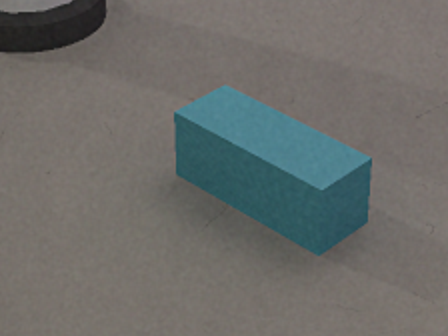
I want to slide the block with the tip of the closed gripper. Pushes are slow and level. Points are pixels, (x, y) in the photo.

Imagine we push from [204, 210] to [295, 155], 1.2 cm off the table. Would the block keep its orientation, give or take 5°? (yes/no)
no
